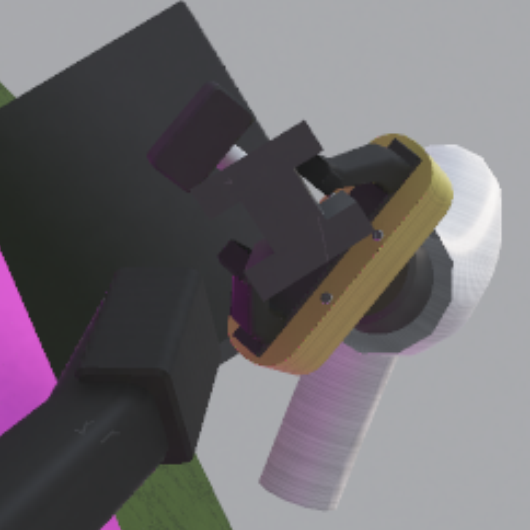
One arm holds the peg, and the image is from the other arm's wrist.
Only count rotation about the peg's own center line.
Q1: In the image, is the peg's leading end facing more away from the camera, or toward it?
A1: Toward
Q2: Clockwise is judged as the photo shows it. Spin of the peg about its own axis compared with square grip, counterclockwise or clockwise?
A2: Clockwise
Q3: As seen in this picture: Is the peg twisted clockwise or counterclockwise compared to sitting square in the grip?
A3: Clockwise
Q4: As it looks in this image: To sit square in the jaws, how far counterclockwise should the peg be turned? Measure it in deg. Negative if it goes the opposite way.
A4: 18
